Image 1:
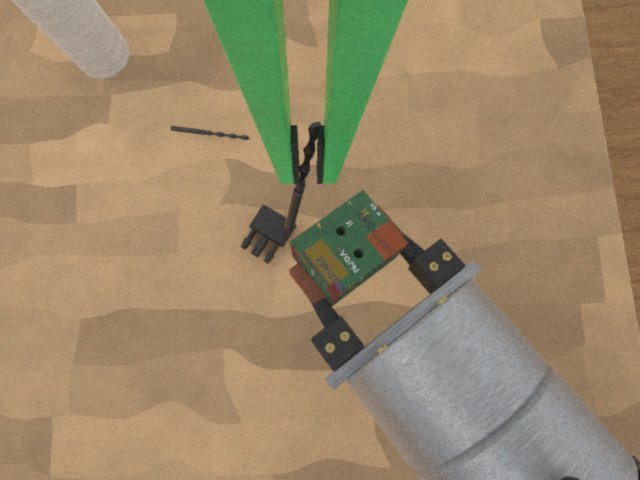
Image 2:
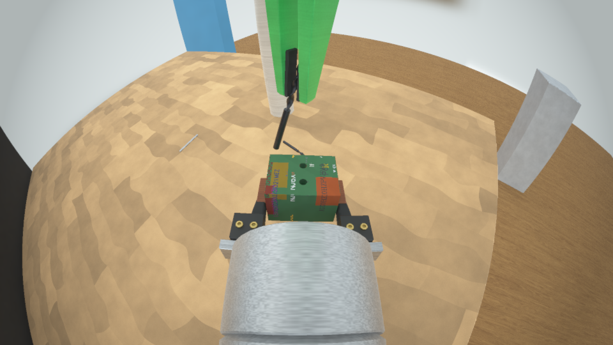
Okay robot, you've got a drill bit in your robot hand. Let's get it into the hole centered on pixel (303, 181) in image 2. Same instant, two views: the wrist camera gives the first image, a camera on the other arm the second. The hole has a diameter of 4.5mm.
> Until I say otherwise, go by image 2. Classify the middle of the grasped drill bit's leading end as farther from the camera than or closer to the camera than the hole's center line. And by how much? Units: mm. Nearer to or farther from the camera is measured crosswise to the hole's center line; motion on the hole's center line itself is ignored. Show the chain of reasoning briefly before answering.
Image 2: leading end at (275,148), hole at (303,181)
Image 1: leading end at (289,227), hole at (358,253)
Let g be the gap along the axis, d the offset away from image 2's camera, and s the offset to the right in image 2
s ≈ -16.5 mm
In image 2 it looks 20.7 mm out along the axis: 0.65 g + 0.76 d + 0.08 s = 20.7
In image 1 it looks -32.9 mm across the axis (right is positive): -0.9 d + 0.44 s = -32.9
Solving: g = 0.6 mm, d = 28.5 mm
Answer: 28.5 mm farther
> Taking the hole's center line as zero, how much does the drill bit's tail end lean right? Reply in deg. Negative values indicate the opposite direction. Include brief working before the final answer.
Leading end at (275,148)
30 mm back along its center line: (287,108)
If it were straight, that would be at (274,108)
The difference has a component of 13.2 px right
At about 1.74 px/mm, that's 13.2 / 1.74 = 7.6 mm
Its tail end leans asin(7.6 / 30) = 15° that way, so its leading end points left
Answer: 15
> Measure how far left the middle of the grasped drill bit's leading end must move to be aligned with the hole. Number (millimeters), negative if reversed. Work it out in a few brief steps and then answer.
Leading end at (275,148), hole at (303,181)
Gap along the axis ≈ 0.6 mm
Pushed straight in, it lands at (275,148)
Its miss has a component of 27.0 px left
Scale that way ≈ 1.64 px/mm
Offset = 27.0 / 1.64 = 16.5 mm
Answer: -16.5
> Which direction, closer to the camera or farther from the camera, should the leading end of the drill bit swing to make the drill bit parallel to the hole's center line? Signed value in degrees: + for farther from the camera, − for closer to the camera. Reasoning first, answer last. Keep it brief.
If it were straight, the drill bit would be seen about 49° from end-on
It's seen about 52° from end-on
Its tail end leans 52 - 49 = 3° farther from the camera, so its leading end points closer to the camera
Answer: 3
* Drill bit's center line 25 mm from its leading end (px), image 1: (296,197)
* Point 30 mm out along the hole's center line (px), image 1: (367,233)
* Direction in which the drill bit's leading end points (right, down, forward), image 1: [-0.19, 0.46, 0.87]
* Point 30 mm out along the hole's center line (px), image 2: (305,140)
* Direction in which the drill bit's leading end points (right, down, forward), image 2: [-0.30, 0.69, 0.66]
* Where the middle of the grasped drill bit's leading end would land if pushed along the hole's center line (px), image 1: (289,228)
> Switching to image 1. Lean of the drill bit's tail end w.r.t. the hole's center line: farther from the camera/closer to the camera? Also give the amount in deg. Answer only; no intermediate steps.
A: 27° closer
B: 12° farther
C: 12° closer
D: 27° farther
B
